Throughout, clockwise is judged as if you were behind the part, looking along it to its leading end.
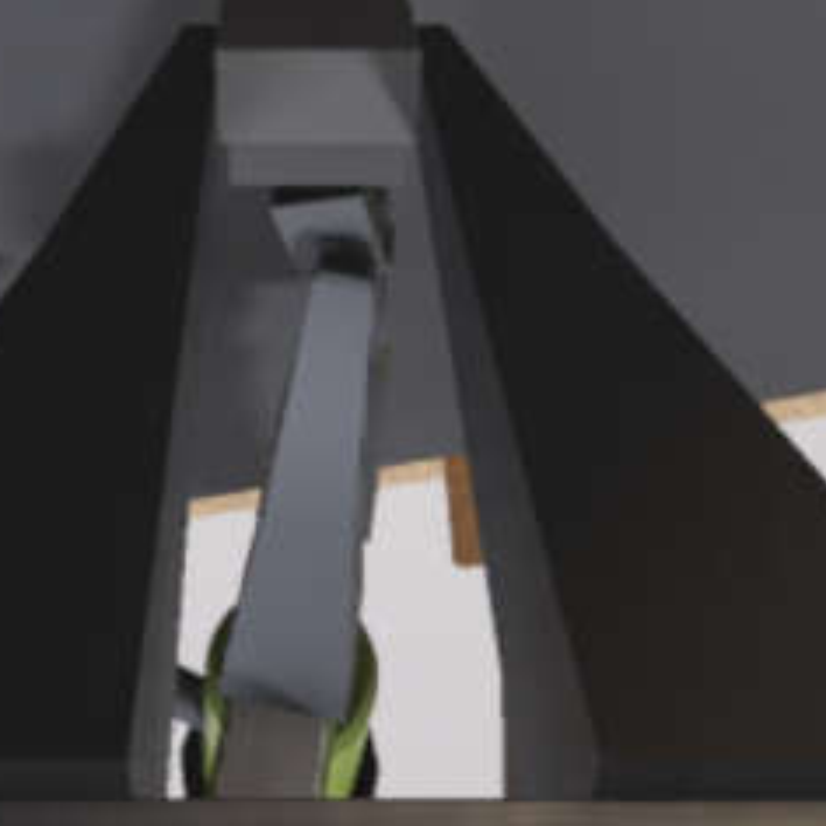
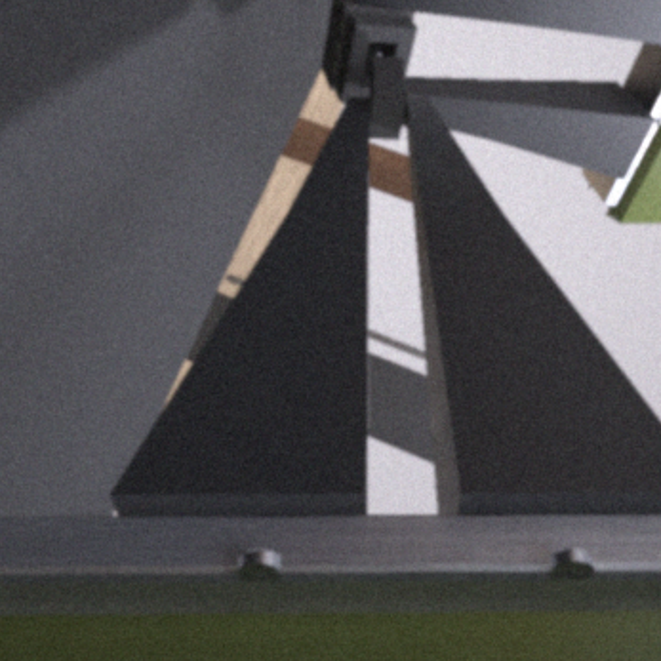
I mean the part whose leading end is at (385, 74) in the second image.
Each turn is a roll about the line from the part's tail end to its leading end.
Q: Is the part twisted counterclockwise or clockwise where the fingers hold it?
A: clockwise
